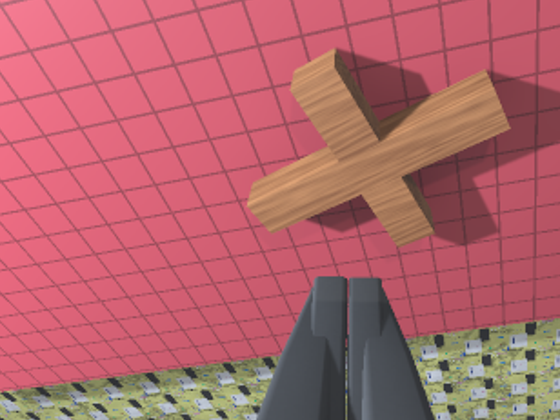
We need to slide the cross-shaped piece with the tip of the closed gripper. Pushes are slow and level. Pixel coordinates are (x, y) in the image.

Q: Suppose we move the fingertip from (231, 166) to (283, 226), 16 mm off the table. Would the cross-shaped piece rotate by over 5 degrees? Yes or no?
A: Yes
